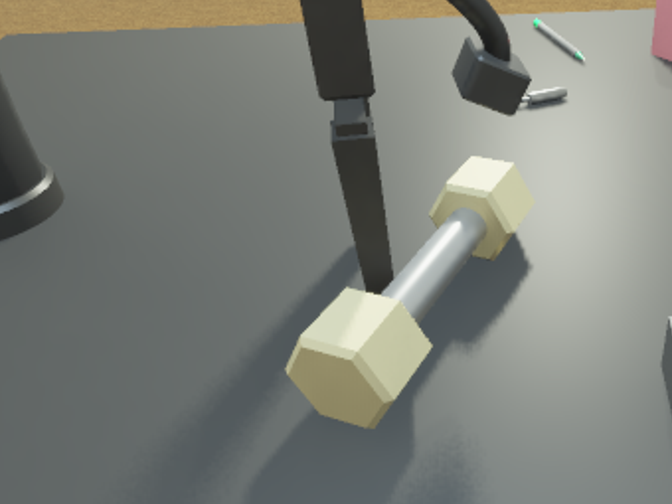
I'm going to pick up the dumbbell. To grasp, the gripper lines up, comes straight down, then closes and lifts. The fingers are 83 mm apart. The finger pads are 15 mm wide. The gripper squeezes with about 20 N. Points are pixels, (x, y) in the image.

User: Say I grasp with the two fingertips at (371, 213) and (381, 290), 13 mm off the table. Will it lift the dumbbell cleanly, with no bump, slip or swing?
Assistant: No
